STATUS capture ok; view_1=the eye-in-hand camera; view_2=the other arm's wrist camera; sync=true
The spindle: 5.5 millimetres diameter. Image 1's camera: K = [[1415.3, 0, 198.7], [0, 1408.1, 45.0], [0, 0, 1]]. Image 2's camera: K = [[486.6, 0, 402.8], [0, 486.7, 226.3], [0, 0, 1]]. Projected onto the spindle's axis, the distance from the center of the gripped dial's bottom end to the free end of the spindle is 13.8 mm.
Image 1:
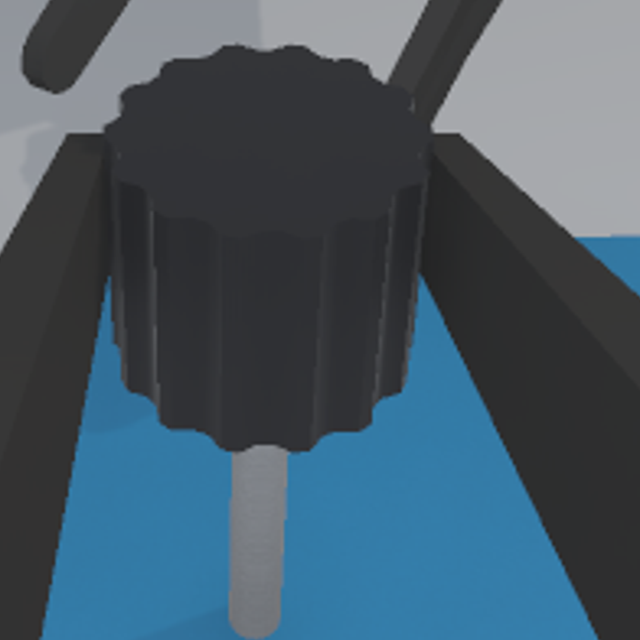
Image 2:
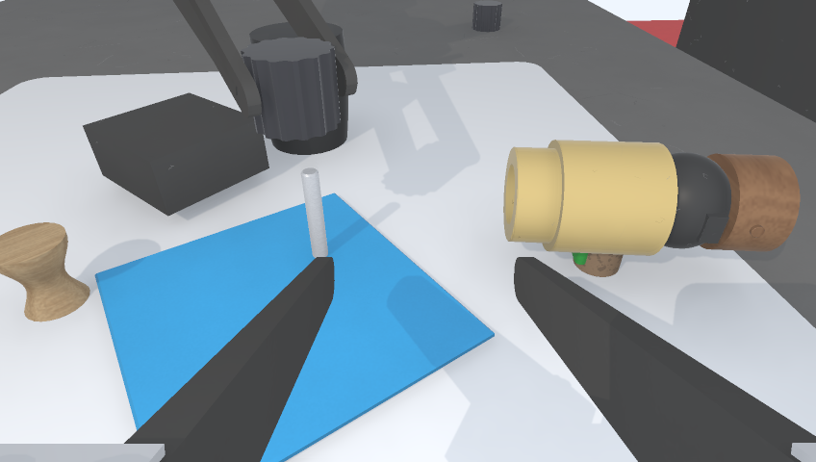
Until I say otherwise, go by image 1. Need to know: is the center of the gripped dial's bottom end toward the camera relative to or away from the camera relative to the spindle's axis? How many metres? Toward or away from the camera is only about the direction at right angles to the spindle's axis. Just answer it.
0.0055 m toward
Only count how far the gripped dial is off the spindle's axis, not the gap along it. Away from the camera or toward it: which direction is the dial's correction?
Away from the camera.
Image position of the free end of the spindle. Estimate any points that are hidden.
[261, 402]
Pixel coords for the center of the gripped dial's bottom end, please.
[262, 338]
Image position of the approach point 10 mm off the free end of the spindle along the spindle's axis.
[264, 325]
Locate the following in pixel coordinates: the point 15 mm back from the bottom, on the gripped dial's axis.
[266, 203]
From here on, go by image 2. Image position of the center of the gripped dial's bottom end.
[298, 123]
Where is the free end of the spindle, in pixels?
[309, 171]
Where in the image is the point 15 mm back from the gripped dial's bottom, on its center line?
[291, 74]
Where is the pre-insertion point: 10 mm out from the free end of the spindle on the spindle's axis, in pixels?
[305, 141]
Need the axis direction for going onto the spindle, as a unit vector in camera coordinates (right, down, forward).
[0.01, 0.82, 0.57]
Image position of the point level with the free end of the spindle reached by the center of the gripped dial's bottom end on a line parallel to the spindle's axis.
[303, 163]
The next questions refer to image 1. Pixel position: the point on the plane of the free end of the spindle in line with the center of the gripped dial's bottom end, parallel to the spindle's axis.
[258, 447]
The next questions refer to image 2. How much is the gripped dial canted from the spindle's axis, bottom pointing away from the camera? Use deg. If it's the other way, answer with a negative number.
-0.1
